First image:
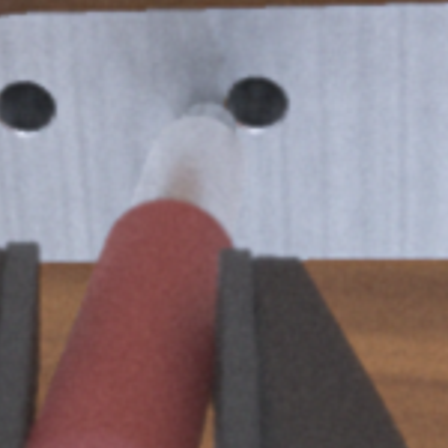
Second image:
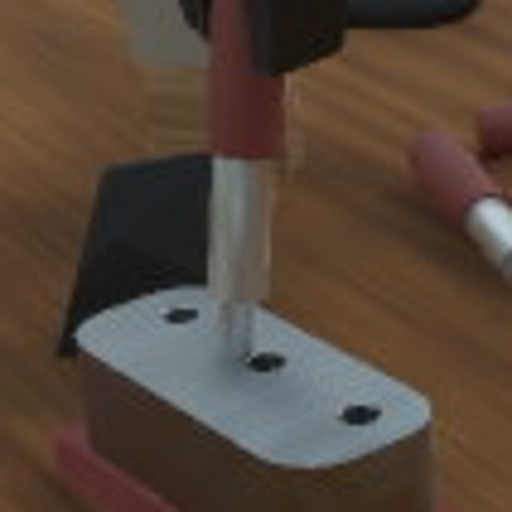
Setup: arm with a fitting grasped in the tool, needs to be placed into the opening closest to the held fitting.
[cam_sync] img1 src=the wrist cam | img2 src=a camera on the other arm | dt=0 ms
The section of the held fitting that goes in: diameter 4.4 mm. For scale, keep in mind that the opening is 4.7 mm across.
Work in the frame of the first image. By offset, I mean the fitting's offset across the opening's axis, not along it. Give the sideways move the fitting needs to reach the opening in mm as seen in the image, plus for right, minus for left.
+4 mm
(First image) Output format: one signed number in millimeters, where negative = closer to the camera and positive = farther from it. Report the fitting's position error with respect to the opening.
2
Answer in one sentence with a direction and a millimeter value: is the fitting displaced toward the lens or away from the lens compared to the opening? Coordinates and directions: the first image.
It is displaced 2 mm away from the lens.
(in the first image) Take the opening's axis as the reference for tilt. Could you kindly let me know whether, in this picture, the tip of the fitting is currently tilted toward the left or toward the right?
The tip is tilted toward the right.
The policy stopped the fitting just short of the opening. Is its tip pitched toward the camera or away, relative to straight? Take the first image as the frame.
Its tip is pitched away from the camera.
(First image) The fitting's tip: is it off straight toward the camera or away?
Away, by 10°.
